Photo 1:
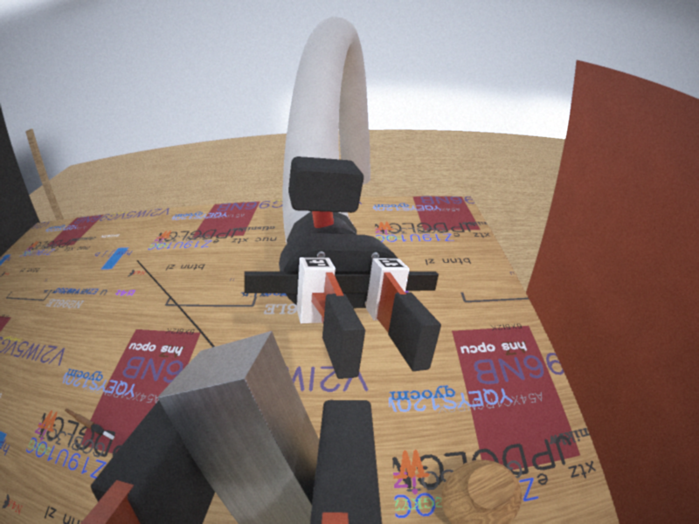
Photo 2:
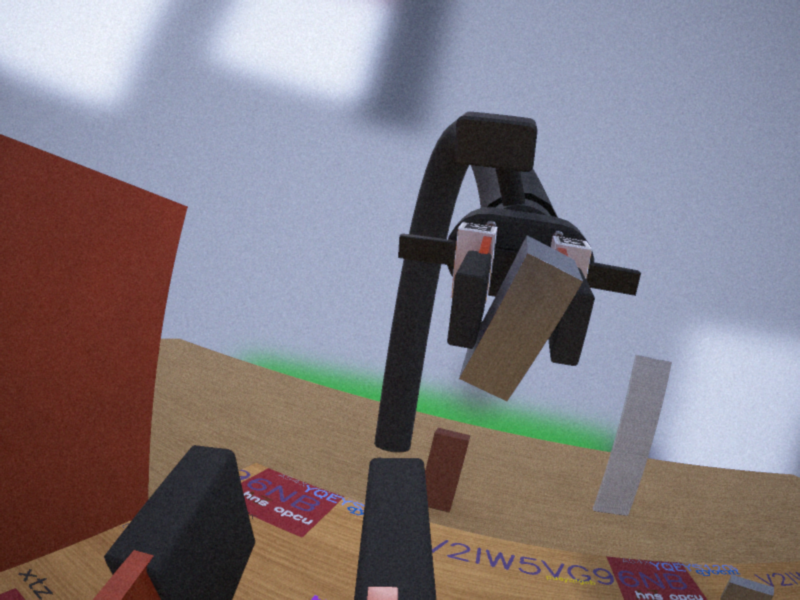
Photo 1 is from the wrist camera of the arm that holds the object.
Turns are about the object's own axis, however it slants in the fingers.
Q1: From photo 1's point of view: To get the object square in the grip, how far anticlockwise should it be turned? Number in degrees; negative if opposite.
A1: -18
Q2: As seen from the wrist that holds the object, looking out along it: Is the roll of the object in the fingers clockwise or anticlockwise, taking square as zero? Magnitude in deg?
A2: anticlockwise, 18°
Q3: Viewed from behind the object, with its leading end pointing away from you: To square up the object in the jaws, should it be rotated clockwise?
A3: yes
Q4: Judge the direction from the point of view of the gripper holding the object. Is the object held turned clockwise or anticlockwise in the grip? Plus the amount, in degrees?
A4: anticlockwise, 18°
